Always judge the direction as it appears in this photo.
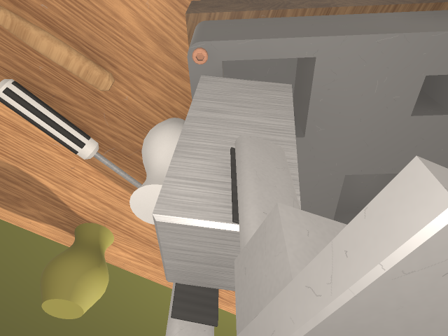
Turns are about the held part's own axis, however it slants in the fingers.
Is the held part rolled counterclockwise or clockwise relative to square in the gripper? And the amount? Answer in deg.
20 degrees counterclockwise
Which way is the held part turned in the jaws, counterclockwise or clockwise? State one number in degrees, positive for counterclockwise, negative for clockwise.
20
